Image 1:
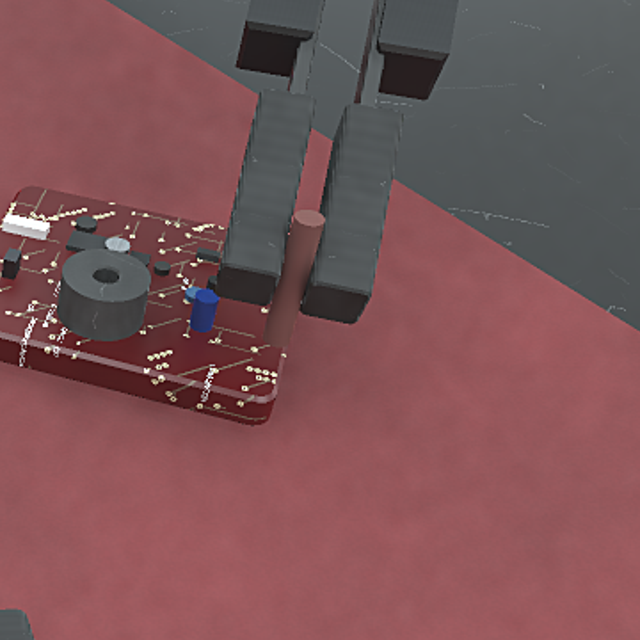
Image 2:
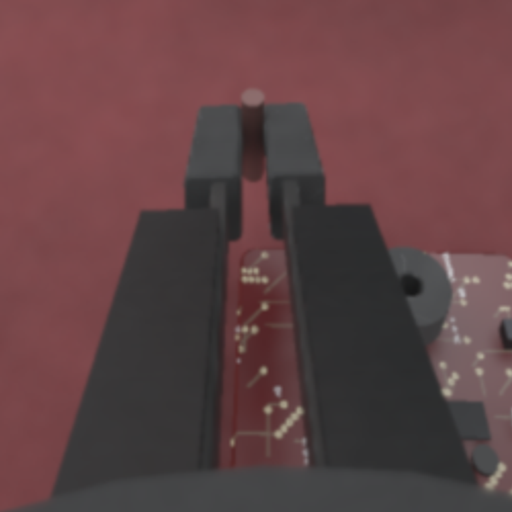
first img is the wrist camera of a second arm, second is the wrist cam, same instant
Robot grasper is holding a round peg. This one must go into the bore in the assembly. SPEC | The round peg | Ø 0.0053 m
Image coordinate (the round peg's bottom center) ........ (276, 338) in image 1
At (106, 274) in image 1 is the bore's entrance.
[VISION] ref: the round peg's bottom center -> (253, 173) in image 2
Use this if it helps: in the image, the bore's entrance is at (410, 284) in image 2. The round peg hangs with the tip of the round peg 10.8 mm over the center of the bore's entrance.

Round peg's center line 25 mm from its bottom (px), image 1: (306, 231)
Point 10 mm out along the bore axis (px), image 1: (112, 236)
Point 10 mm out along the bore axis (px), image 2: (415, 260)
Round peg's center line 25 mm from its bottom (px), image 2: (252, 105)
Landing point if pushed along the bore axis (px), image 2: (253, 199)
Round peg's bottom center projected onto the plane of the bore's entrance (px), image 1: (264, 380)

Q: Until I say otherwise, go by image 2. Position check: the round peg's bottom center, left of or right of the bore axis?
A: Left

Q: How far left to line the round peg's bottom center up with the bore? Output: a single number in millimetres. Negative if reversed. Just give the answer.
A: -40.3

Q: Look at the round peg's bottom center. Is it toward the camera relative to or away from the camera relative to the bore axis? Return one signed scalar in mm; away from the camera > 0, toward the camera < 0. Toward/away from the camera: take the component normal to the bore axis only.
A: 16.6

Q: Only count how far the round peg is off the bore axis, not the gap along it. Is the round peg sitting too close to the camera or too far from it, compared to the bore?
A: Too far
